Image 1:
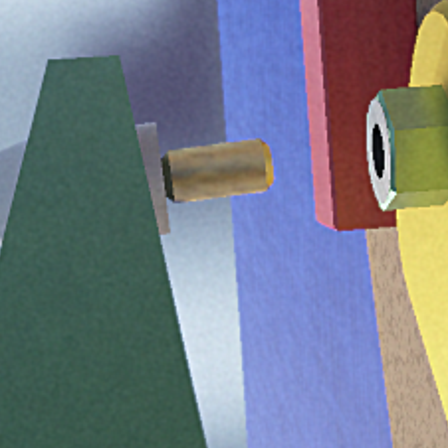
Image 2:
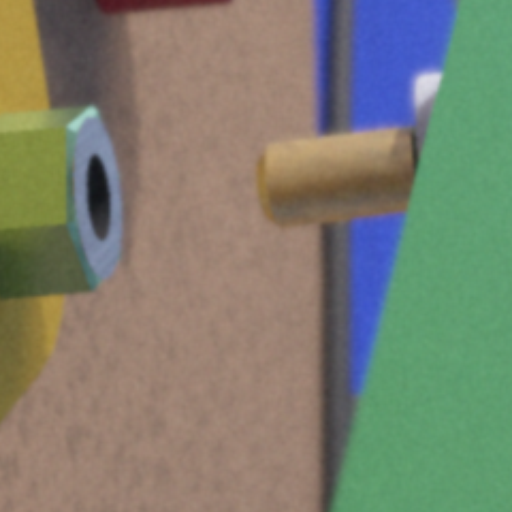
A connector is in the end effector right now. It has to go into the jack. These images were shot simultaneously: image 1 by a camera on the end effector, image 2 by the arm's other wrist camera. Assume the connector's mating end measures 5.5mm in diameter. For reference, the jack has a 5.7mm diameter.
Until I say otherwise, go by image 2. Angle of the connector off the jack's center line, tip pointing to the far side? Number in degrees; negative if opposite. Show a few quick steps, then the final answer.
If it were straight, the connector would be seen about 79° from end-on
It's seen about 78° from end-on
Its rear end leans 79 - 78 = 1° to the near side, so its tip points to the far side
=> 1
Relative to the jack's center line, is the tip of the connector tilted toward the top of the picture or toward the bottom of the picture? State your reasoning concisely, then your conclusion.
Tip at (263, 188)
10 mm back along its center line: (416, 167)
If it were straight, that would be at (417, 175)
The difference has a component of 7.5 px toward the top of the picture
At about 15.66 px/mm, that's 7.5 / 15.66 = 0.5 mm
Its rear end leans asin(0.5 / 10) = 3° that way, so its tip points toward the bottom of the picture
=> down
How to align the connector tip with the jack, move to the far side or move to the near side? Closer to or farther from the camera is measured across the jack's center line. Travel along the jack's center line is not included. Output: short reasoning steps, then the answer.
Image 2: tip at (263, 188), jack at (98, 197)
Image 1: tip at (271, 163), jack at (378, 151)
Let g be the gap along the axis, d the offset away from image 2's camera, and s the offset downward in image 2
s ≈ 0.3 mm
In image 2 it looks 10.4 mm out along the axis: 0.96 g + 0.27 d = 10.4
In image 1 it looks 0.3 mm across the axis (down is positive): -0.83 d - 0.56 s = 0.3
Solving: g = 11.0 mm, d = -0.6 mm
=> far side
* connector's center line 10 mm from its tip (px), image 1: (173, 176)
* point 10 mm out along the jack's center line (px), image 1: (279, 159)
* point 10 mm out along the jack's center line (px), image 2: (250, 184)
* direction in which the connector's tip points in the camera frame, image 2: [-0.99, 0.13, 0.09]
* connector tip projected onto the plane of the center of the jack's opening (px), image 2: (95, 201)
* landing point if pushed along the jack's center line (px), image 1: (379, 154)
